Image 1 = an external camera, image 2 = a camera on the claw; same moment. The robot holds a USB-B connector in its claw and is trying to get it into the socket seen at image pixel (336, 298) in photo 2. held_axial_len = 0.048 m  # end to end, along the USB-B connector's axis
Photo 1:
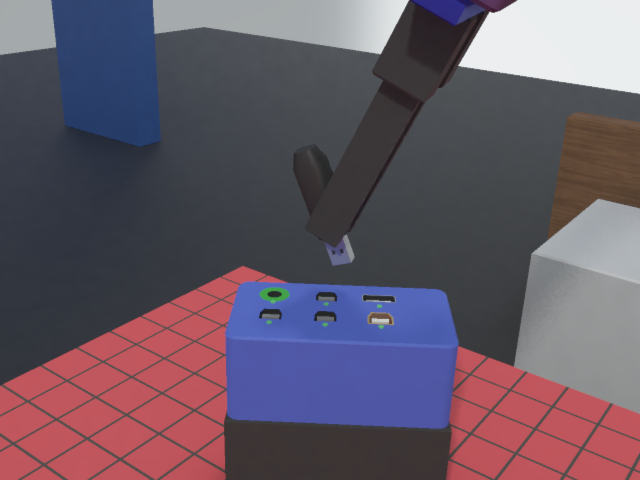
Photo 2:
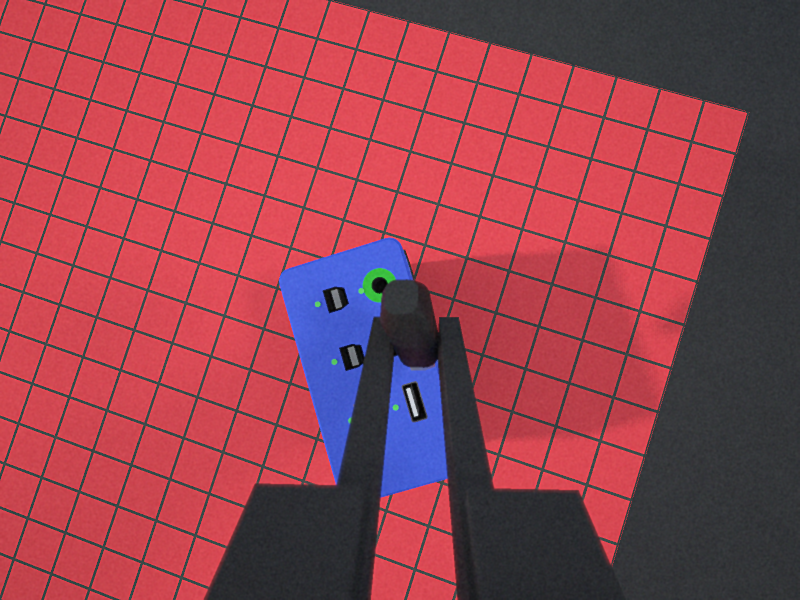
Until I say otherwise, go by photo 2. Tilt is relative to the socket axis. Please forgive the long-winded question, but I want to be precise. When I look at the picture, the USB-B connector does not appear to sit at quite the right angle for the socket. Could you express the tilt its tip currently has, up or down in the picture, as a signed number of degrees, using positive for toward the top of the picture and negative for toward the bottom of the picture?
-20°

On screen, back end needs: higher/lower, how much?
Lower, 20°

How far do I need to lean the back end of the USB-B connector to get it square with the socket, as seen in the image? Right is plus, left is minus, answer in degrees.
5°

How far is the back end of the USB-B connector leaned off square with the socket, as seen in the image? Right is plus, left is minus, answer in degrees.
-5°

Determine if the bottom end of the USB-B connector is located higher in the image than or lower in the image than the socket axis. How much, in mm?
19.3 mm lower

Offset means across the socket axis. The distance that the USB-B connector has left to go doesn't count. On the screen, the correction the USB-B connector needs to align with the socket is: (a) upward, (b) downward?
(a) upward

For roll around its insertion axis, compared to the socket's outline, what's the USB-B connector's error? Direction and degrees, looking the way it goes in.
Clockwise 17°

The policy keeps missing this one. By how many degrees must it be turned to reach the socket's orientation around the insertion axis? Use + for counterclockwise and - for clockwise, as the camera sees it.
17°

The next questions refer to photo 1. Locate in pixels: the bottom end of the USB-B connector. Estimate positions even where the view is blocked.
[344, 260]

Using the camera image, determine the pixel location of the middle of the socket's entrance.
[270, 313]

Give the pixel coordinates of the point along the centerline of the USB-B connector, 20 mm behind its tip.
[328, 215]

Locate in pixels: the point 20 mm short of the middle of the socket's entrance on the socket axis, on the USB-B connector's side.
[271, 265]

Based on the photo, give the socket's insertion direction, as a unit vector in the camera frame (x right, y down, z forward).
[-0.03, 0.91, 0.40]

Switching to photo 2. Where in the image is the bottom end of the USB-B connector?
[423, 358]

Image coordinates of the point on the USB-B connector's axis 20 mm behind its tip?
[415, 337]

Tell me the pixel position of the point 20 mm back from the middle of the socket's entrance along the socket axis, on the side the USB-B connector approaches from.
[322, 294]

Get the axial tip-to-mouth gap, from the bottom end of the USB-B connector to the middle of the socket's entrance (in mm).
12.5

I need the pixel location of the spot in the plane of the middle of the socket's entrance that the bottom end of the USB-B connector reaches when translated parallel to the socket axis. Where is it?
[424, 355]

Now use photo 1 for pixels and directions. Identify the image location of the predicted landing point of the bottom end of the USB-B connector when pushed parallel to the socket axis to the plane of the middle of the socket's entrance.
[343, 288]
